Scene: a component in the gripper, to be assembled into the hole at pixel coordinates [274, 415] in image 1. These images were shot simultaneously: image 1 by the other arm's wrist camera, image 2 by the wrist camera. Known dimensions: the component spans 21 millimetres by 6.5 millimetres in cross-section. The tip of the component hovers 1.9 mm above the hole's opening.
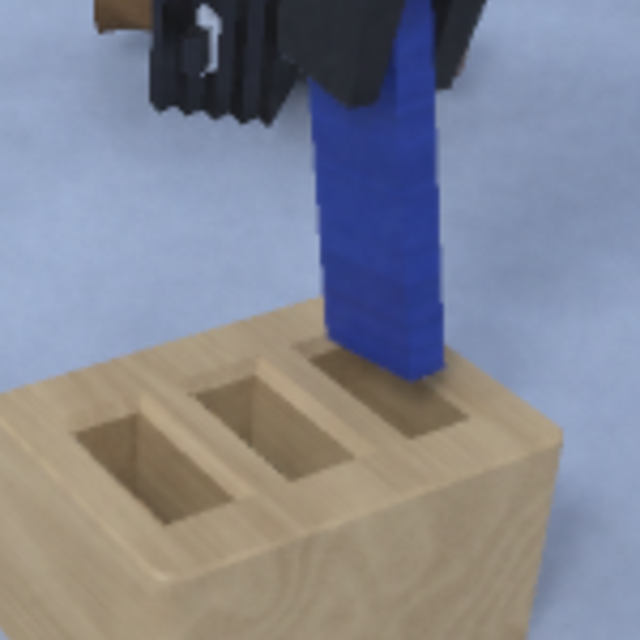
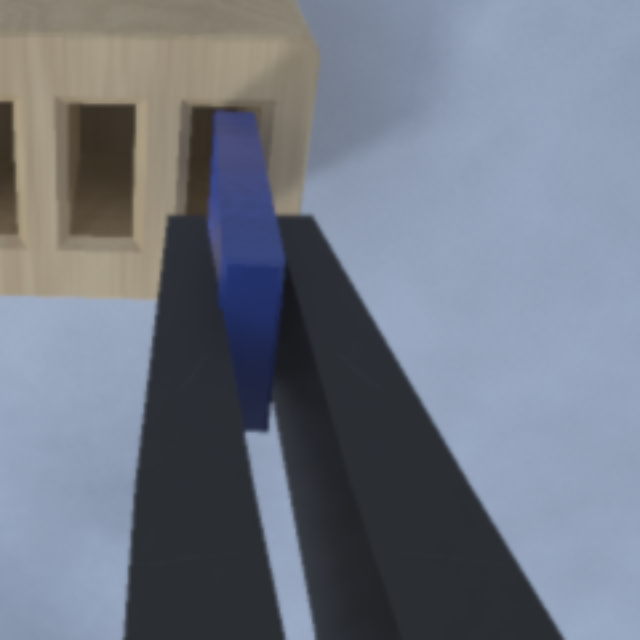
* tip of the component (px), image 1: (384, 356)
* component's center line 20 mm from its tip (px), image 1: (377, 234)
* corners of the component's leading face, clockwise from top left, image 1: (331, 341), (359, 330), (439, 371), (411, 383)
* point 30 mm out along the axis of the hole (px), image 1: (288, 234)
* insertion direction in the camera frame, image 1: [-0.01, 0.81, 0.59]
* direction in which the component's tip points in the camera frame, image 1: [0.12, 0.86, 0.49]
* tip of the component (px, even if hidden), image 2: (230, 171)
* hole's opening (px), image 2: (100, 178)
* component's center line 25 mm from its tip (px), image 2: (234, 220)
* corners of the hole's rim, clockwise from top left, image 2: (66, 107), (136, 108), (132, 243), (68, 241)
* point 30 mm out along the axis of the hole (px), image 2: (92, 268)
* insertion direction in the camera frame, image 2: [0.05, -0.52, 0.86]
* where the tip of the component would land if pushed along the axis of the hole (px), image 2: (229, 166)
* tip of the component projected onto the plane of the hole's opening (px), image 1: (383, 366)
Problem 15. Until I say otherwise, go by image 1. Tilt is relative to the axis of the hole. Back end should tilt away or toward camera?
toward
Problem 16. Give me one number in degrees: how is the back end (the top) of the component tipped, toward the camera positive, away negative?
-5°
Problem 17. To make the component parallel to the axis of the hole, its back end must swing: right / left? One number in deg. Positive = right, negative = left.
9
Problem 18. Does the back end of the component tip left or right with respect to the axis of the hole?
left
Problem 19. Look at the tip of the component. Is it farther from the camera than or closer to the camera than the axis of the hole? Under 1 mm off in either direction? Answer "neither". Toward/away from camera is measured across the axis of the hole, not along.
farther
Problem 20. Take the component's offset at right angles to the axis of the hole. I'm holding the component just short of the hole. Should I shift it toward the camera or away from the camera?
I should shift it toward the camera.
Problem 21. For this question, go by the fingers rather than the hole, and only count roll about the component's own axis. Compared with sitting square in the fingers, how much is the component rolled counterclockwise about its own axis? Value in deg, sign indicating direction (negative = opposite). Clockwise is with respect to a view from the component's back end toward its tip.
-1
